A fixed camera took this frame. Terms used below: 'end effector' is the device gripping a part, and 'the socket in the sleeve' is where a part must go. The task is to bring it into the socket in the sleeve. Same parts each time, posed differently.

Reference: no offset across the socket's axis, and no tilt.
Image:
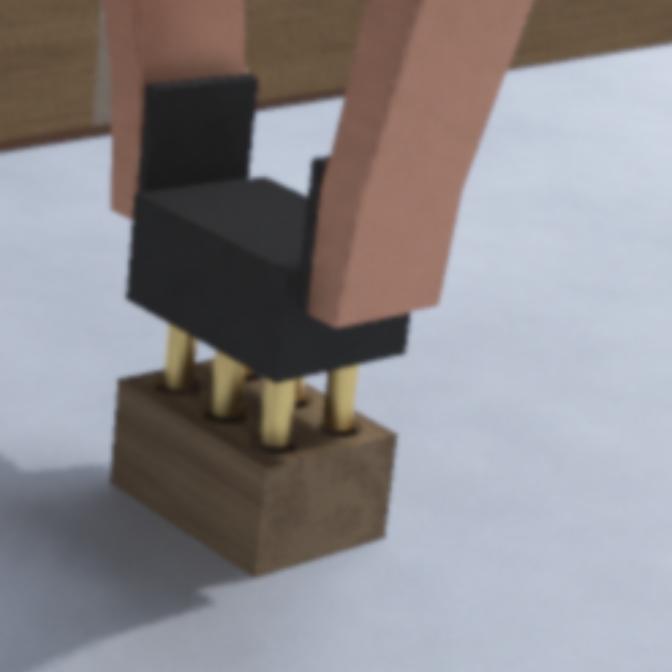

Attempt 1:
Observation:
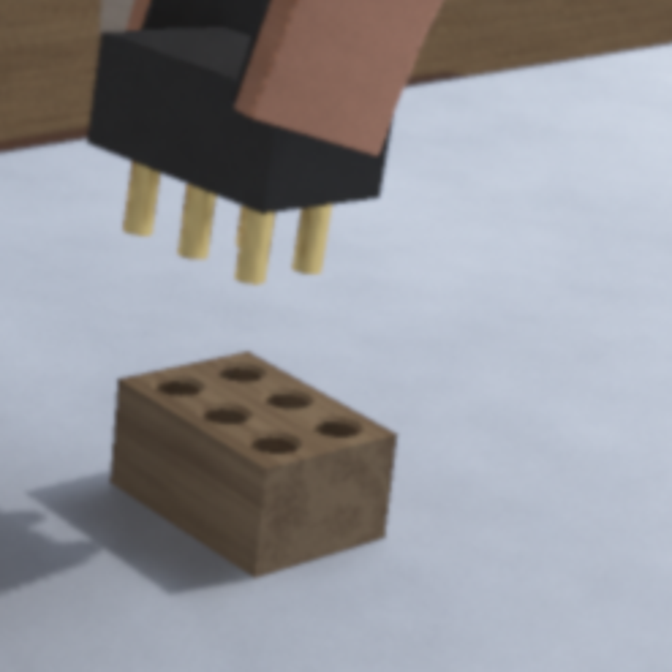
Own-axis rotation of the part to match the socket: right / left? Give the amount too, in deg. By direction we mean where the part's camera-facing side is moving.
Left, 7°

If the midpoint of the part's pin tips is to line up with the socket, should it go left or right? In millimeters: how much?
Right, 8 mm

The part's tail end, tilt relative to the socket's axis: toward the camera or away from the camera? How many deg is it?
Away, 3°

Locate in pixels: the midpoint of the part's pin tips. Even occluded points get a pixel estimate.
(221, 250)

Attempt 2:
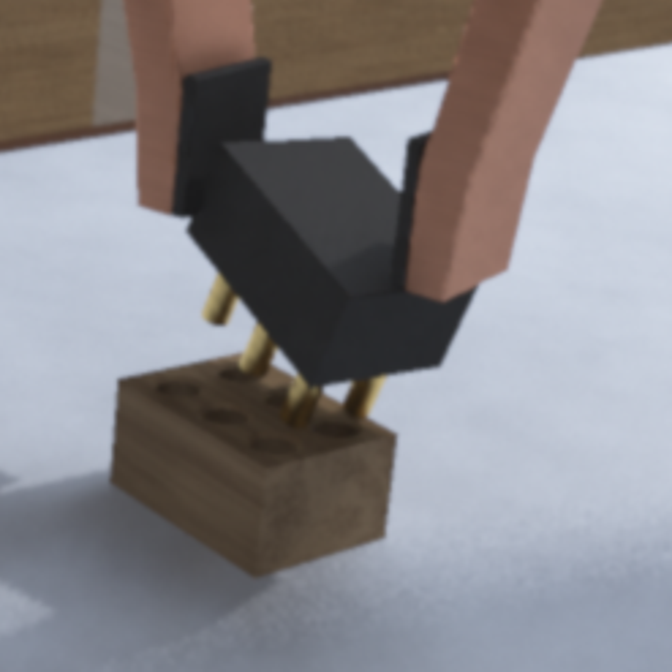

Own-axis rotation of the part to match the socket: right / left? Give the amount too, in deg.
Right, 3°

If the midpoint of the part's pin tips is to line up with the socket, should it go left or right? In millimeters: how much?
Left, 4 mm

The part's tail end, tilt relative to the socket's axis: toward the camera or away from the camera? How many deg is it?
Toward, 15°

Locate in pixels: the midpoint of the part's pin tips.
(285, 362)

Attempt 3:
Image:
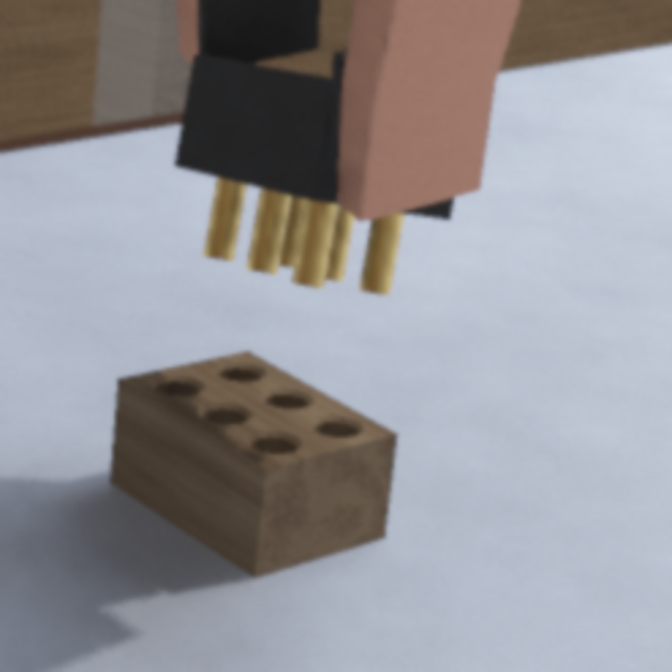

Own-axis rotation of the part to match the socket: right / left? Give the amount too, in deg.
Right, 7°

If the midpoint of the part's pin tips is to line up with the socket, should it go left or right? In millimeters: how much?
Left, 4 mm

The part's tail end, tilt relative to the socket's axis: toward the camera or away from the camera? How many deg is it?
Away, 15°

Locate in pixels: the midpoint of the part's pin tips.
(295, 275)

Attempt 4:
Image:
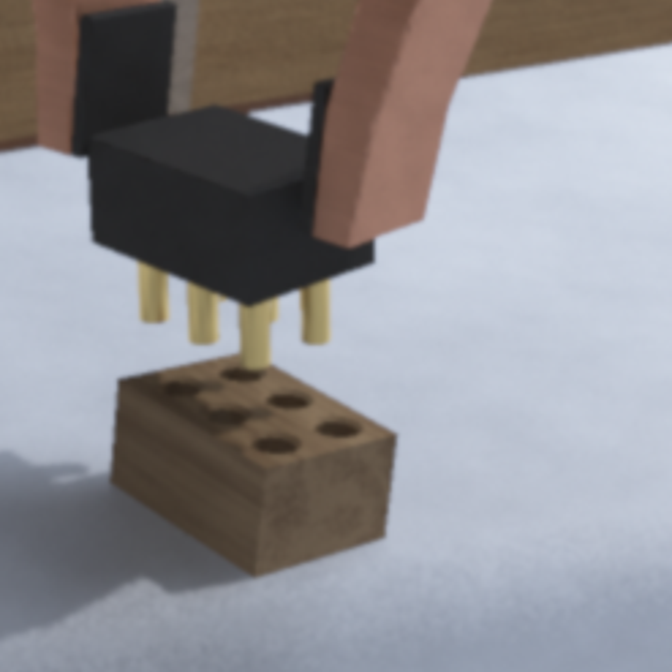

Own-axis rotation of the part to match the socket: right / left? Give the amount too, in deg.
Left, 3°

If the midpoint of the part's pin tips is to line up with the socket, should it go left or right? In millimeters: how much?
Right, 5 mm

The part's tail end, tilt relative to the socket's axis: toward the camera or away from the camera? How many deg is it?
Toward, 2°

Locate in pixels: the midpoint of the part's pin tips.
(234, 328)

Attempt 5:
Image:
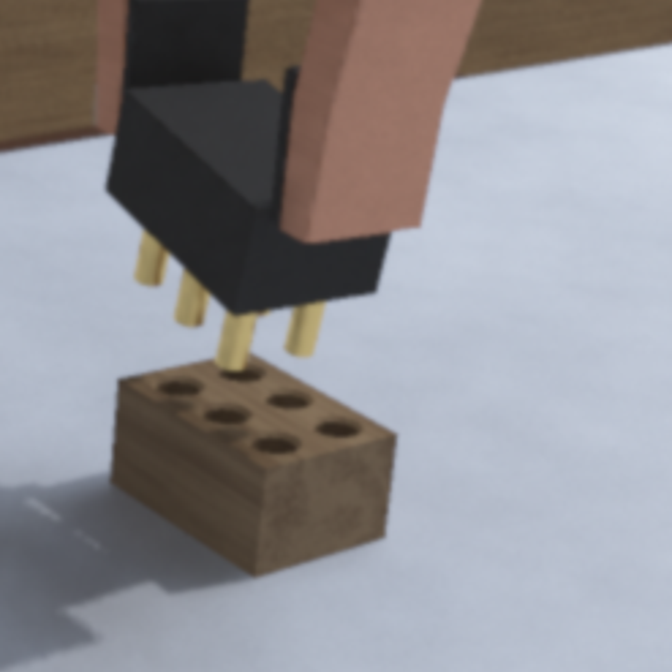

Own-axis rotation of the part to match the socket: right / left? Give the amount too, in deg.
Right, 4°

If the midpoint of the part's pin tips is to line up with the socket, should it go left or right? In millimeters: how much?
Right, 6 mm

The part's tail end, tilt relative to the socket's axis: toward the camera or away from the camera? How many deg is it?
Toward, 9°

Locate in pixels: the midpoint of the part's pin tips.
(223, 313)

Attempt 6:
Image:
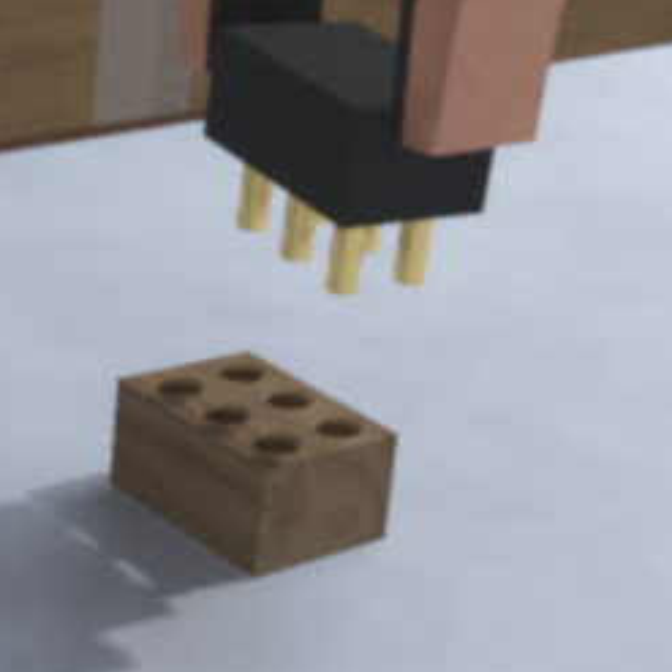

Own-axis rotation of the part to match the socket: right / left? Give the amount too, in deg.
Right, 5°

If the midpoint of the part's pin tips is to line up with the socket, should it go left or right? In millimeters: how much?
Left, 8 mm

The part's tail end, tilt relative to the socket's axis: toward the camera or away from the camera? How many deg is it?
Toward, 3°

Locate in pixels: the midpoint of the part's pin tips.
(328, 252)

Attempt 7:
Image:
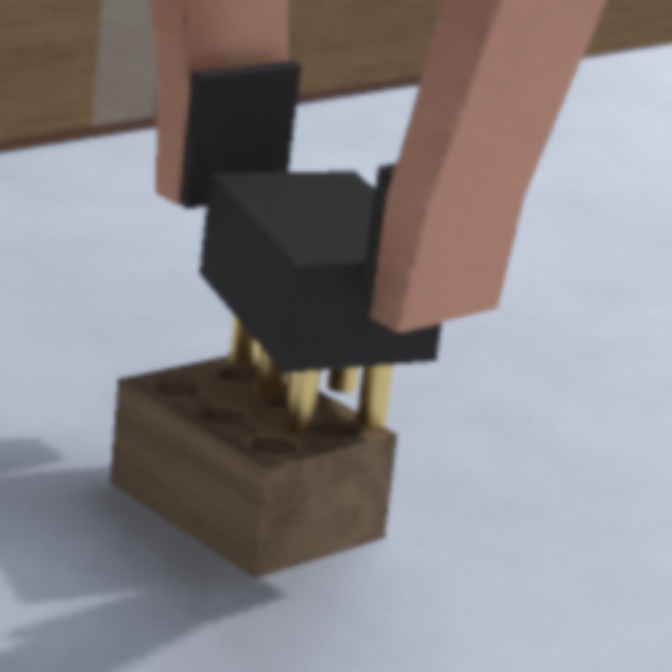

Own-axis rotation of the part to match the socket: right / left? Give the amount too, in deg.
Right, 17°

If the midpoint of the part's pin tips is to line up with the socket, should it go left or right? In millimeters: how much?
Left, 7 mm

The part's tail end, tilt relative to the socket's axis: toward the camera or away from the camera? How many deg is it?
Toward, 3°

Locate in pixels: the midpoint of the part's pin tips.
(305, 390)
